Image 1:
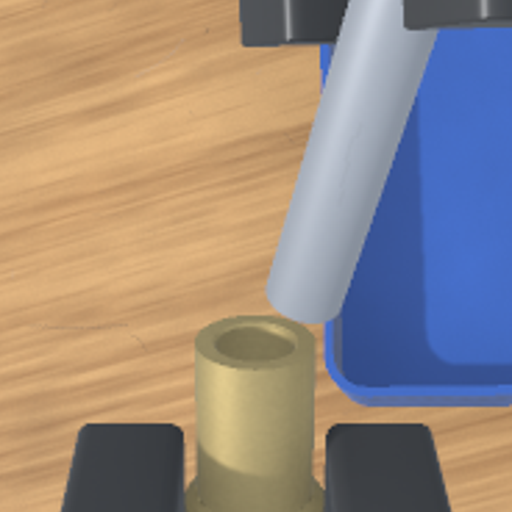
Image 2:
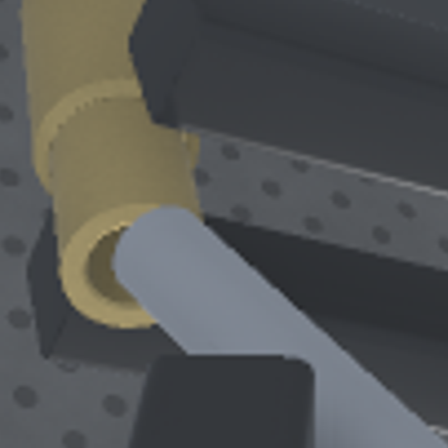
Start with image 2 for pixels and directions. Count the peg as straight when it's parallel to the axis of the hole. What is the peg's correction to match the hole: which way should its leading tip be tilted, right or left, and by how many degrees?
Right, 21 degrees
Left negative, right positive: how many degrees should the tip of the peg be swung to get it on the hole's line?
21°
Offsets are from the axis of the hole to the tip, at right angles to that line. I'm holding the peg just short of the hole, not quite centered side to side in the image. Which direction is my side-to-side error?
Rightward.
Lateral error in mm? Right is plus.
2.2 mm
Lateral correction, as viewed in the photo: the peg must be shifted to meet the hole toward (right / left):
Left
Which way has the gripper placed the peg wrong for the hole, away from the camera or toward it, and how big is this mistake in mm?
Toward the camera, 5.1 mm.
